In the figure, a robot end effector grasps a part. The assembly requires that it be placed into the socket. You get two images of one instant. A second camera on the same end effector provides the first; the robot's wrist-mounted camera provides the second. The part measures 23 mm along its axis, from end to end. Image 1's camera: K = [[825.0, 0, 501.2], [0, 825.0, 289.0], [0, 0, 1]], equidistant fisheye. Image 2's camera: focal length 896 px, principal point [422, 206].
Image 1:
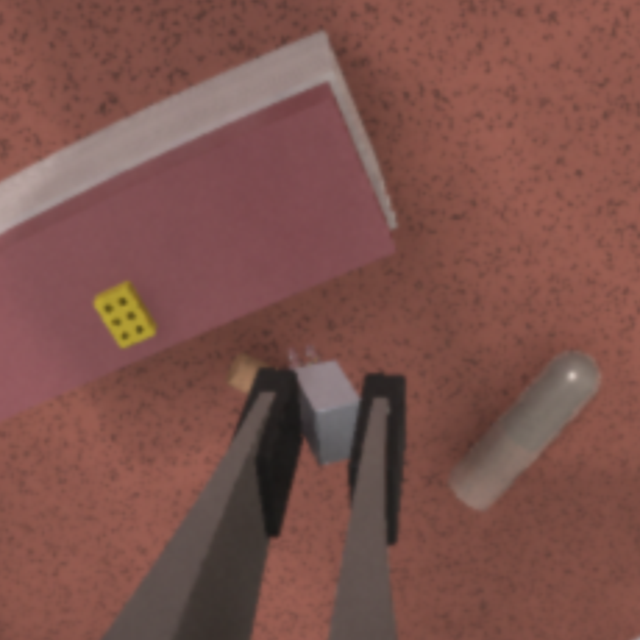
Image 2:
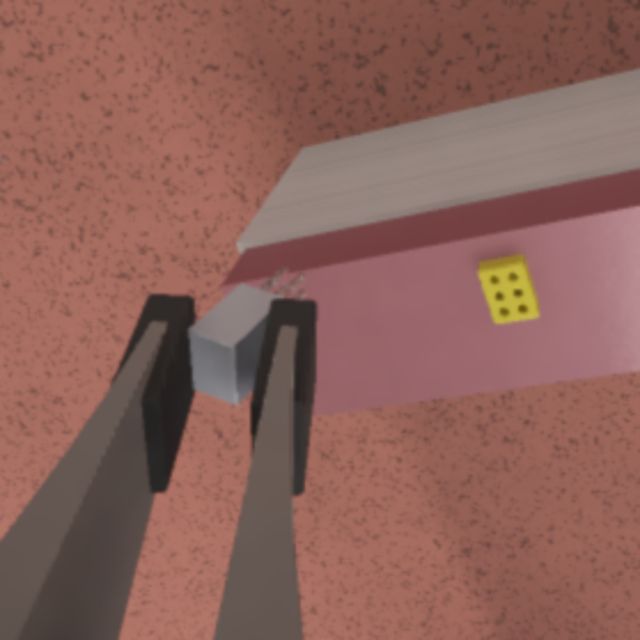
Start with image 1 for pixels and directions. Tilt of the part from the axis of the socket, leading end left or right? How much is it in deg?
13.7 degrees left

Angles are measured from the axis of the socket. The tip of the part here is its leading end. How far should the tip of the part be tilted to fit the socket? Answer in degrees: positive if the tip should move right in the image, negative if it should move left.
+13.7°

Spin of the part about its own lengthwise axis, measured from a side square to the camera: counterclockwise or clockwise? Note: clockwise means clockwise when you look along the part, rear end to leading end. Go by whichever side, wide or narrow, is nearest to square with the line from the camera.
Clockwise

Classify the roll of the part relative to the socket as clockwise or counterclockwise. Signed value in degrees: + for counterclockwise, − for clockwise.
-21.7

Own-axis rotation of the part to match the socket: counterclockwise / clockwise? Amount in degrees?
21.7 degrees counterclockwise
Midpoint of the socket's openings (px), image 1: [124, 319]
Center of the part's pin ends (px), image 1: [301, 366]
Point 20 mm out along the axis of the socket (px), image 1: [107, 373]
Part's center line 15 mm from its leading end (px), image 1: [325, 408]
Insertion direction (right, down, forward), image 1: [-0.24, -0.46, 0.86]
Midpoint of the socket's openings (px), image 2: [508, 295]
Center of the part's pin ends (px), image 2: [293, 290]
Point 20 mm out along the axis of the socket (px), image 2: [497, 363]
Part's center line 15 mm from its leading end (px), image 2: [243, 338]
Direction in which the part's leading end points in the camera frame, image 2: [0.41, -0.43, 0.81]
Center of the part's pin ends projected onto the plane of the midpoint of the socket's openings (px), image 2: [316, 247]
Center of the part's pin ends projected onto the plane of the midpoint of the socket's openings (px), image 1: [299, 327]
